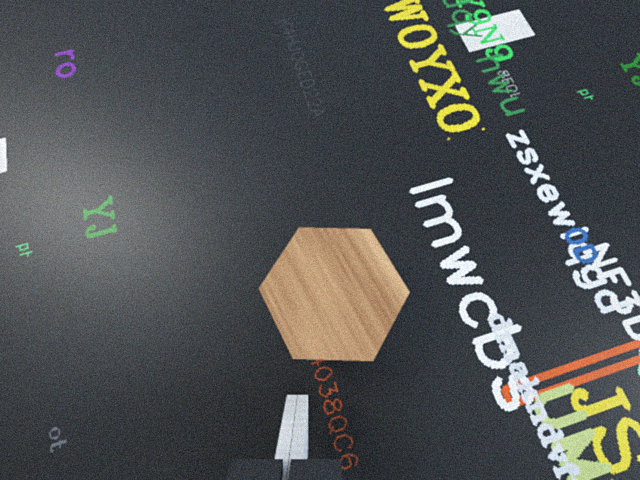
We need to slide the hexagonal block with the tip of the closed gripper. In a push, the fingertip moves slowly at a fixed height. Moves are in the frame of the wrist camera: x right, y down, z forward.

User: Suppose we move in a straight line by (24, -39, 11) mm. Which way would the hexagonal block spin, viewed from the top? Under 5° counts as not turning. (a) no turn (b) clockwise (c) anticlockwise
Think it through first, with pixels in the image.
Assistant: The push goes from (297, 417) to (352, 316).
In the image, it goes mostly up.
The center of mass is at (332, 294).
The push's line passes right of the center of mass.
Pushing up, right of the center of mass, turns it counterclockwise.
Answer: c
